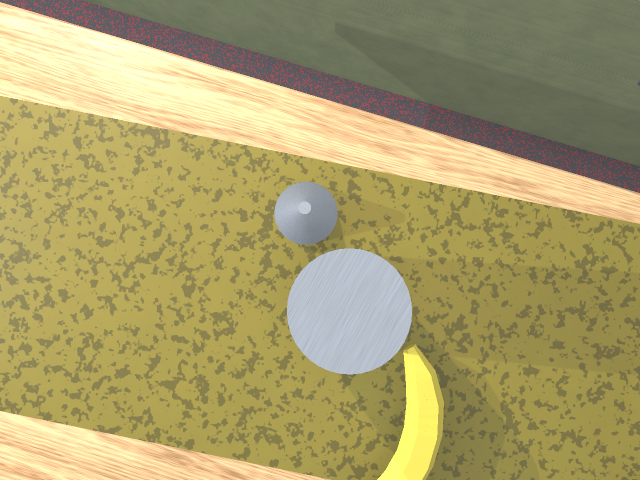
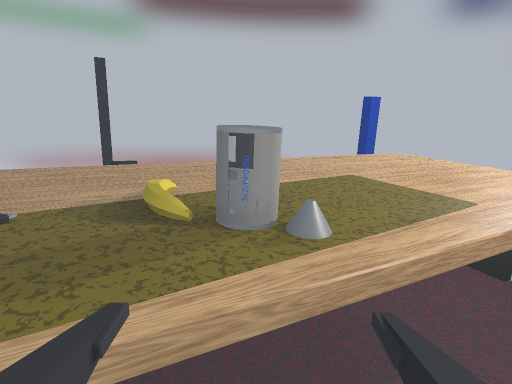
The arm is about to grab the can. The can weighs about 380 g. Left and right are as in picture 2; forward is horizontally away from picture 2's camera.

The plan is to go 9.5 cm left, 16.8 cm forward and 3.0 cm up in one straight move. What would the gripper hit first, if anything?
Nothing
